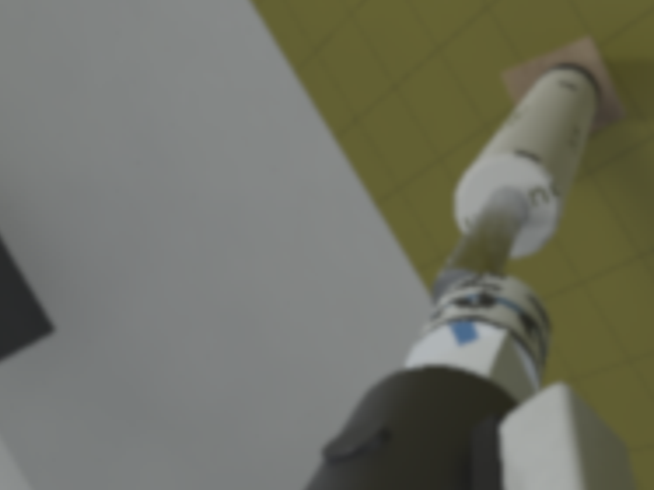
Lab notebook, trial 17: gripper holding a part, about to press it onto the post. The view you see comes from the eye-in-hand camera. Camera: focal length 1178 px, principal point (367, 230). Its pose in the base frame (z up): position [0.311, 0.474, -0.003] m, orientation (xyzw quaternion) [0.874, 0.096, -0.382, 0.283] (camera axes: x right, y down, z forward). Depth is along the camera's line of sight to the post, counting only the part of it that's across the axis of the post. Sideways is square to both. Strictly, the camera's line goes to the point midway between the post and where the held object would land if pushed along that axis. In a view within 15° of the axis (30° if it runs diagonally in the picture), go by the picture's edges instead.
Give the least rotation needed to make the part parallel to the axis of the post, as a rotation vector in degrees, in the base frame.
[0, 0, 0]
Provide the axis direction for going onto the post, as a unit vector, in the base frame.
[-0.51, -0.35, -0.78]
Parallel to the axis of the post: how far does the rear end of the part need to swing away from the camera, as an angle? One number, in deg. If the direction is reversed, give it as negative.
0.5
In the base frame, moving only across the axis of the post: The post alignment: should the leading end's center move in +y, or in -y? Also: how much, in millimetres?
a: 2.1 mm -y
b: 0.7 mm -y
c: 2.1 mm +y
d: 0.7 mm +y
c
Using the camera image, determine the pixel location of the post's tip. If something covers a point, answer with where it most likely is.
(459, 296)
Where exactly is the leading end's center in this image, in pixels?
(492, 329)
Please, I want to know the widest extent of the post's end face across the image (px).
58 px
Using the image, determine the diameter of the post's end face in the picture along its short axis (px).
54 px
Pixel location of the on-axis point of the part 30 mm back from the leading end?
(437, 470)
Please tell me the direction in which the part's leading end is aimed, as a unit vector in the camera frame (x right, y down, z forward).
[0.22, -0.23, 0.95]
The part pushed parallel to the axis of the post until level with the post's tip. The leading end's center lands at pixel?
(494, 324)
